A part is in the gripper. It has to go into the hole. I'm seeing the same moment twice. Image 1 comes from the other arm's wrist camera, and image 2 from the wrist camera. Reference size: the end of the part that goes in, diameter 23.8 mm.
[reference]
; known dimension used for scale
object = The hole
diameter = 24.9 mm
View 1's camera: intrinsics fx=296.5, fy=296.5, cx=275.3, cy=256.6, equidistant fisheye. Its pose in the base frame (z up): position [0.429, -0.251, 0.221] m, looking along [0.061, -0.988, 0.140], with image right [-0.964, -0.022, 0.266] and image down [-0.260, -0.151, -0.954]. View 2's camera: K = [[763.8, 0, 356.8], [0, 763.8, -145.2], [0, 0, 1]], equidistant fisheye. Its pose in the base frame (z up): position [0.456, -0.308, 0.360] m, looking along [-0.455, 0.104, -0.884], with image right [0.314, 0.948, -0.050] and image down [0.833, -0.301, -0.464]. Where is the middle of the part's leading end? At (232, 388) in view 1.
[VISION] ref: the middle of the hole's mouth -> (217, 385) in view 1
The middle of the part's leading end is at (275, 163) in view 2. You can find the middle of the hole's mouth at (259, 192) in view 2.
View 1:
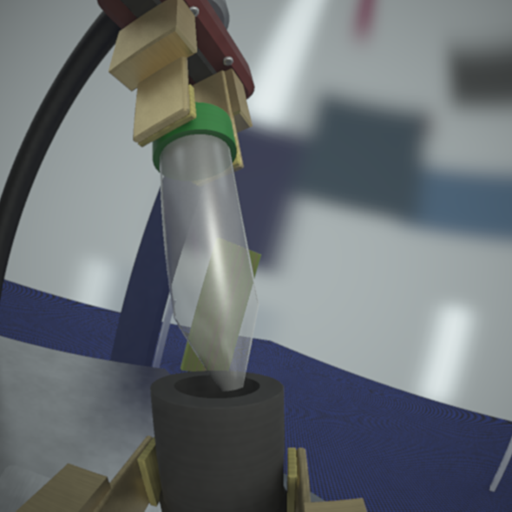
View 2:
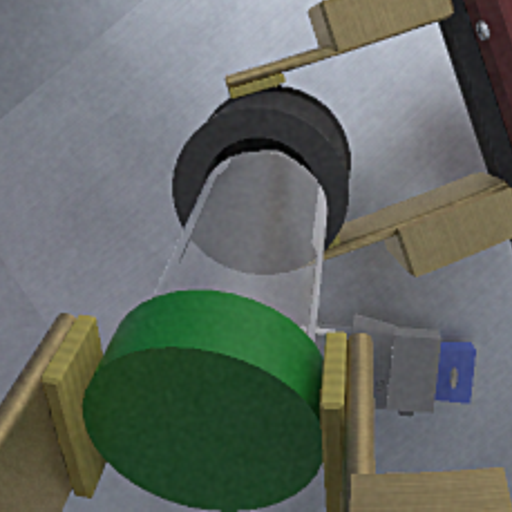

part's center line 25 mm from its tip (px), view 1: (214, 298)
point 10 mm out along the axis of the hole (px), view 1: (216, 351)
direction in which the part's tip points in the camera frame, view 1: [0.21, 0.94, -0.26]
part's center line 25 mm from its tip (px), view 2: (261, 216)
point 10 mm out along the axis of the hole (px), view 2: (255, 203)
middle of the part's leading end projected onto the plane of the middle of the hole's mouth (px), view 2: (276, 162)
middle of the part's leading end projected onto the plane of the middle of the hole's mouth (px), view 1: (232, 391)
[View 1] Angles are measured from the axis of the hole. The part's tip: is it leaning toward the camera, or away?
toward
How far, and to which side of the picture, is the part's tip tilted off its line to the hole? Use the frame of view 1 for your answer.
11° to the right
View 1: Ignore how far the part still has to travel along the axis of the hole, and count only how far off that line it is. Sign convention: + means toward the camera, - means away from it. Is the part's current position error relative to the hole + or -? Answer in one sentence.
The error is +.
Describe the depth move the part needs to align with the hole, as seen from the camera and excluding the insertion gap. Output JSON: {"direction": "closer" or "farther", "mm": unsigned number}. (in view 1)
{"direction": "farther", "mm": 6.5}
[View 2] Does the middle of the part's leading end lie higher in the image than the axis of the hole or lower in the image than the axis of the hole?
higher
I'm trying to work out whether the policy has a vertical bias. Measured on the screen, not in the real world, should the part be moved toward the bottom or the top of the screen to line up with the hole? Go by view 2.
Bottom
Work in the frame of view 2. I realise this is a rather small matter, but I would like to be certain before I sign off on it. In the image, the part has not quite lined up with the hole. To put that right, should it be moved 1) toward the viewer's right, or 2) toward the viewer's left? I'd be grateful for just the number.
2
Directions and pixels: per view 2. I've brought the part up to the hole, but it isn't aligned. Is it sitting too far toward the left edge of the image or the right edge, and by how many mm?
The right edge, 3.6 mm
